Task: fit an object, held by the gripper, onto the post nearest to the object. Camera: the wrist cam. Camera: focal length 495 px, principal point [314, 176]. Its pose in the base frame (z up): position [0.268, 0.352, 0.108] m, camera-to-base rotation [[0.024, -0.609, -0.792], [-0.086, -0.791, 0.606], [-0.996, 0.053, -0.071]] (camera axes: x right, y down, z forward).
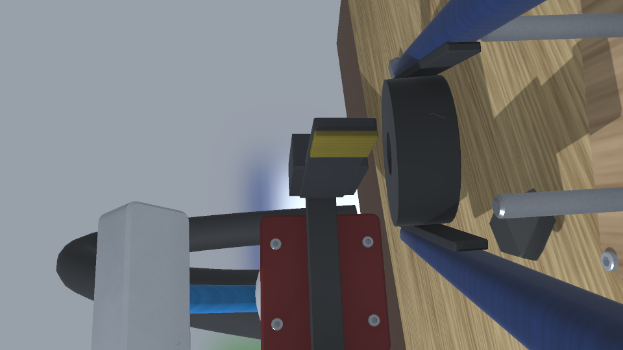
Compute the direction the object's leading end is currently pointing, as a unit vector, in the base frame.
[0.12, -0.07, -0.99]
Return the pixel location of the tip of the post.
[496, 206]
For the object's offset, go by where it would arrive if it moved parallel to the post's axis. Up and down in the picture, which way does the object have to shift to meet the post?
Down
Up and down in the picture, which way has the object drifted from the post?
Up
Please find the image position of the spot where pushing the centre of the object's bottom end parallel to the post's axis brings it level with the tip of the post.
[485, 147]
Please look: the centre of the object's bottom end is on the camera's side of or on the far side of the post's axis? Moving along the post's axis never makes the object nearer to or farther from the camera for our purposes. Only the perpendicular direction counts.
far side
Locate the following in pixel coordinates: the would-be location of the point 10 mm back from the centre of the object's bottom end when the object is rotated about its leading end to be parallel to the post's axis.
[406, 151]
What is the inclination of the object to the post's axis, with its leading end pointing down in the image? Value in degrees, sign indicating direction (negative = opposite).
-1
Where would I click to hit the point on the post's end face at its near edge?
[500, 207]
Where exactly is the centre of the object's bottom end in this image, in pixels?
[443, 149]
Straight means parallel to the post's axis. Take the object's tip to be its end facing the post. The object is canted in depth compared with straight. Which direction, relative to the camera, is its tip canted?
Toward the camera
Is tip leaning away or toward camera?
toward
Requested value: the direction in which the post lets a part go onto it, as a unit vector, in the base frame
[0.00, 0.00, -1.00]
